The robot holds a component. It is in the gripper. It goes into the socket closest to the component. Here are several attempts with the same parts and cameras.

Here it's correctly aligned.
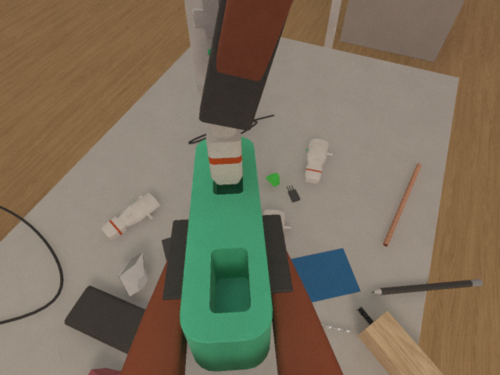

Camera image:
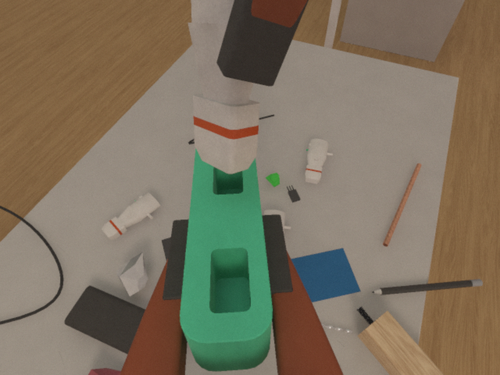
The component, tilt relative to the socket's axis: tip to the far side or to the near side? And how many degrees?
18 degrees to the near side
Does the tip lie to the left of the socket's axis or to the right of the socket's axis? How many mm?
0.9 mm left
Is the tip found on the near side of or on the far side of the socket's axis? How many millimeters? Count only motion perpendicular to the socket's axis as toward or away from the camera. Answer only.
13.2 mm to the near side
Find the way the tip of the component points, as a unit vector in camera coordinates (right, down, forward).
[-0.05, 0.90, 0.44]
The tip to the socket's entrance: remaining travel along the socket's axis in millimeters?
17.6 mm

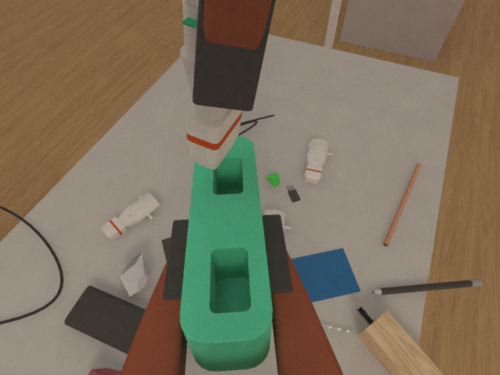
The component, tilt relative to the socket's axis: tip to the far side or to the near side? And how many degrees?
7 degrees to the far side
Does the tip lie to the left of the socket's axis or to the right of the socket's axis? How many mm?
4.6 mm left
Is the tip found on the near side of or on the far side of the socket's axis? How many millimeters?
1.0 mm to the near side
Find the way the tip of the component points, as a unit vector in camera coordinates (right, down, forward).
[-0.12, 0.63, 0.77]
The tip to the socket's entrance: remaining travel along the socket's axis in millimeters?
13.7 mm

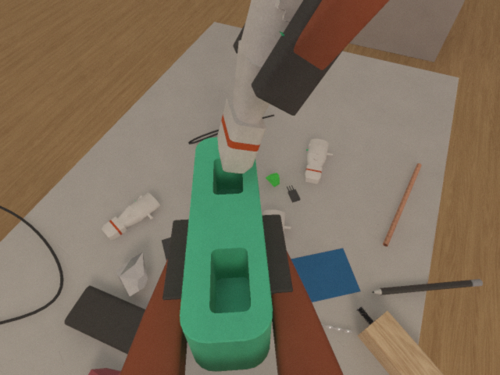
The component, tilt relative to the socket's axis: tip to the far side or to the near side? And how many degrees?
5 degrees to the near side
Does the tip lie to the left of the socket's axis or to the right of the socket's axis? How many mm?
1.9 mm right
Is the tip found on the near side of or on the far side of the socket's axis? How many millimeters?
3.6 mm to the far side
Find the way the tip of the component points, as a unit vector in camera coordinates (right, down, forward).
[-0.28, 0.76, 0.59]
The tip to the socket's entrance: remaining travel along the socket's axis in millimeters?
5.0 mm

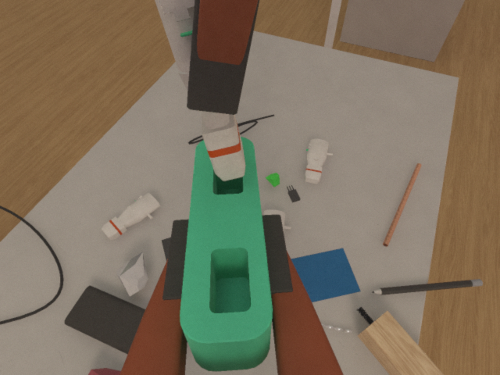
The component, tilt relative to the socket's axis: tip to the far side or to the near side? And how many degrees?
9 degrees to the near side
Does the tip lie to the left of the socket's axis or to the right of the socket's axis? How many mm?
2.0 mm right
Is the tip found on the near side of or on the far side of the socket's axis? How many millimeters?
0.0 mm
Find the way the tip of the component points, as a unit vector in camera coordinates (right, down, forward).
[0.21, 0.78, 0.59]
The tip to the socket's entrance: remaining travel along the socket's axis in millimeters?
4.1 mm

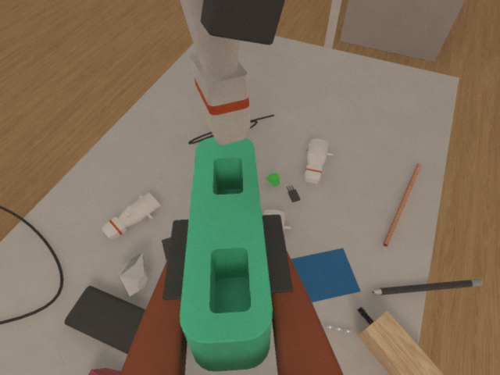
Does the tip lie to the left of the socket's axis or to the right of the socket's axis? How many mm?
0.5 mm right
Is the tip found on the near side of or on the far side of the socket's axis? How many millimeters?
8.5 mm to the near side
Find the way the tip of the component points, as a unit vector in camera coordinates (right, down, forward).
[0.05, 0.71, 0.70]
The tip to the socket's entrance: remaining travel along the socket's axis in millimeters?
29.3 mm

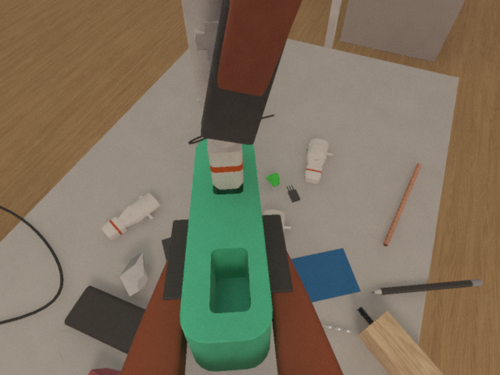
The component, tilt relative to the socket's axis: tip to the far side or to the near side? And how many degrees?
5 degrees to the far side
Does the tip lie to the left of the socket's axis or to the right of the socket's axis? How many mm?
0.1 mm right
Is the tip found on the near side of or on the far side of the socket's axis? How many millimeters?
0.0 mm
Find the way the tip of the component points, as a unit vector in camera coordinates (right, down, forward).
[0.01, 0.65, 0.76]
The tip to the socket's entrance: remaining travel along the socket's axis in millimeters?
0.9 mm

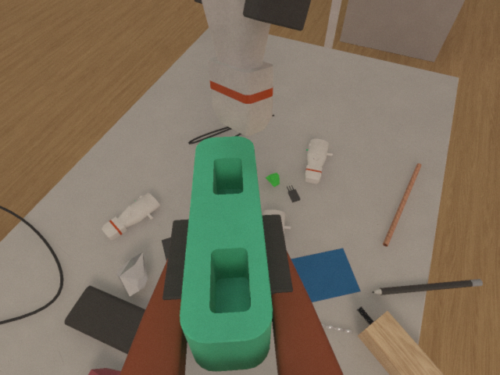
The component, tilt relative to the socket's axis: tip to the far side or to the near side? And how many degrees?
8 degrees to the near side
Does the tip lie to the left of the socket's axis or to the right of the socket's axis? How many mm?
6.8 mm right
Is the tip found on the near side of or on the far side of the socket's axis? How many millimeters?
0.9 mm to the far side
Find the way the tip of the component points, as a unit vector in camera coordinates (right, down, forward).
[0.02, 0.80, 0.60]
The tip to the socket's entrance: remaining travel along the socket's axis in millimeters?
24.1 mm
